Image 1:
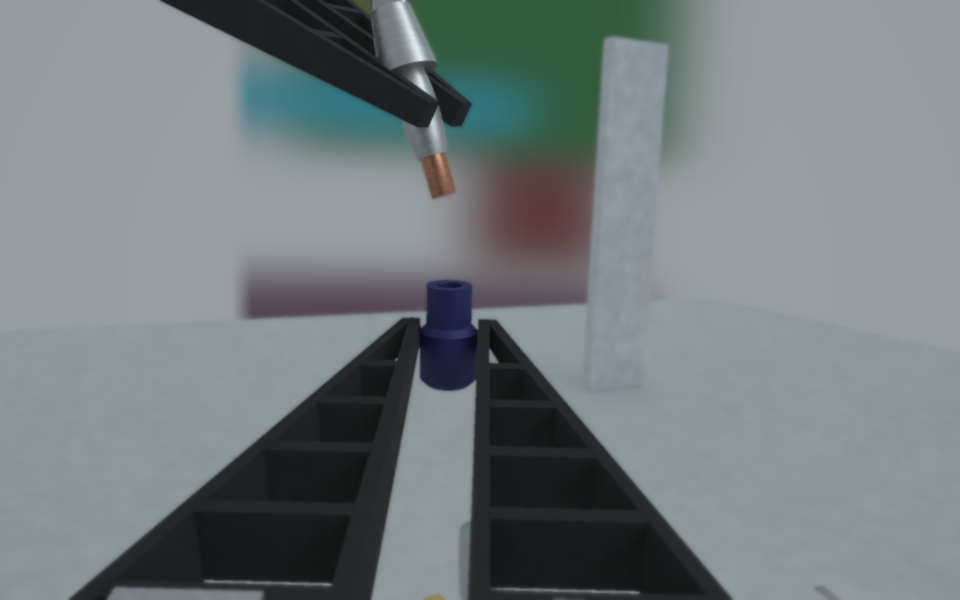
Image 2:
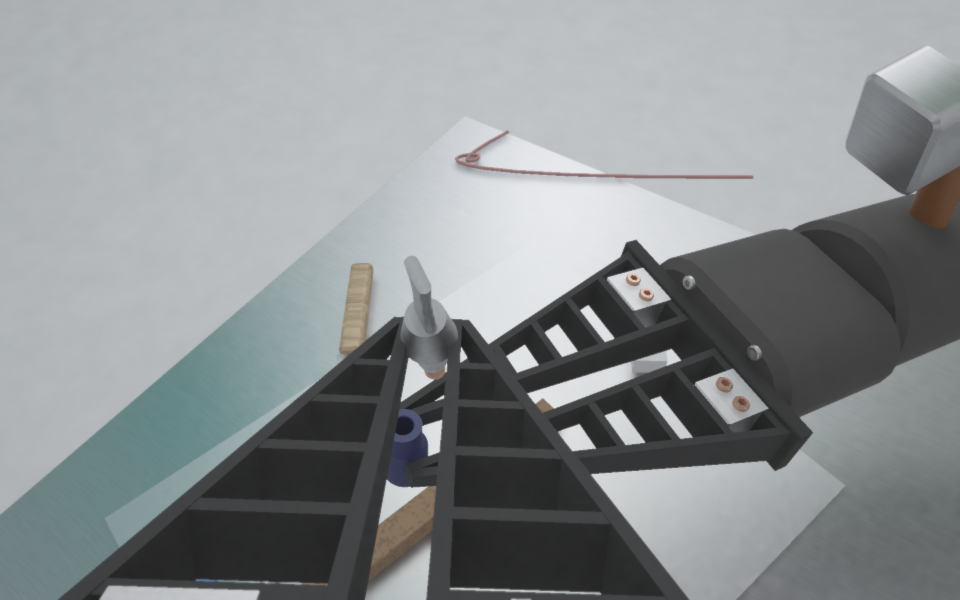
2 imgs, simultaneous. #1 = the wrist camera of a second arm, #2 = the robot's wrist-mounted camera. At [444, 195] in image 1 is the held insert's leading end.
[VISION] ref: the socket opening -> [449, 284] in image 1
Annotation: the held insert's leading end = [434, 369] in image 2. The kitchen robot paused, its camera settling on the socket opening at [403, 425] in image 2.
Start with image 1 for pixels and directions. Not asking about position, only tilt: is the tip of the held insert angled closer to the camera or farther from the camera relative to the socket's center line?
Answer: Closer

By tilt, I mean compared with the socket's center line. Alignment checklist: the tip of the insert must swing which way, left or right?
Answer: left

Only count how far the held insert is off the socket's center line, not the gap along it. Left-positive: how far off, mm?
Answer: 1.4 mm

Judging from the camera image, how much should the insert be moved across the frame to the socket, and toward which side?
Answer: 1.4 mm toward the right

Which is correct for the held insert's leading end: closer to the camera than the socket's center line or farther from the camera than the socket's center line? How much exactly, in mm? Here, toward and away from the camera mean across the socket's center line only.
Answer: 9.1 mm closer

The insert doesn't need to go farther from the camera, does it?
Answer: Yes, it does.
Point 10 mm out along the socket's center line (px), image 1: [450, 241]
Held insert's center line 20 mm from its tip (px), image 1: [417, 103]
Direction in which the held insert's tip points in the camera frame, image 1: [0.28, 0.96, 0.05]
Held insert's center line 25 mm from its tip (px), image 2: [429, 339]
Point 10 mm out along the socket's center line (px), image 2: [401, 404]
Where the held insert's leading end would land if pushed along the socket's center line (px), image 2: [435, 415]
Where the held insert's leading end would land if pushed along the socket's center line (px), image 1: [443, 294]

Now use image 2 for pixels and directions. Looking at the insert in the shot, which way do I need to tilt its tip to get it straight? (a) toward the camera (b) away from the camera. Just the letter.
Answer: a

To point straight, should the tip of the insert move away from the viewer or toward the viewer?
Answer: toward

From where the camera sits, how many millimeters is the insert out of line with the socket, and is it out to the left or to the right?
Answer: 8.8 mm, to the right

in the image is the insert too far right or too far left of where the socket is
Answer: too far right
